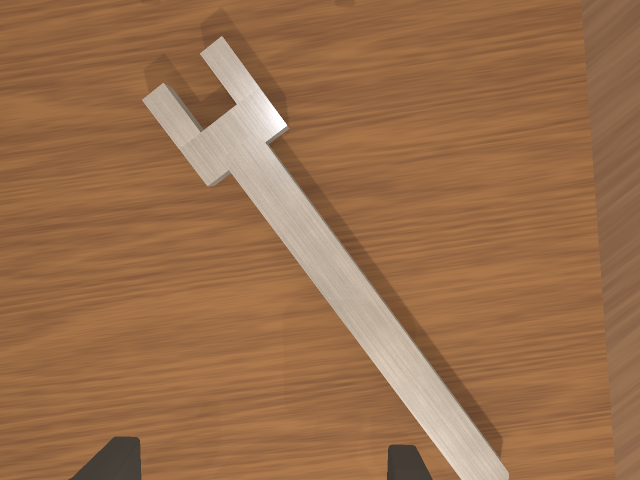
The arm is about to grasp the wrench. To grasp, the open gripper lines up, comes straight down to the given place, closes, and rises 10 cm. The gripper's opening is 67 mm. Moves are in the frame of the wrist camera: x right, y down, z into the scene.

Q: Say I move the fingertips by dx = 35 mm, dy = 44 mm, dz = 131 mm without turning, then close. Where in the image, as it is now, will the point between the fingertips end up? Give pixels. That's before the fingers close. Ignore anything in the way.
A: (354, 432)

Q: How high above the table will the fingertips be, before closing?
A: 5 mm

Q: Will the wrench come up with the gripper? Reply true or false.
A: false
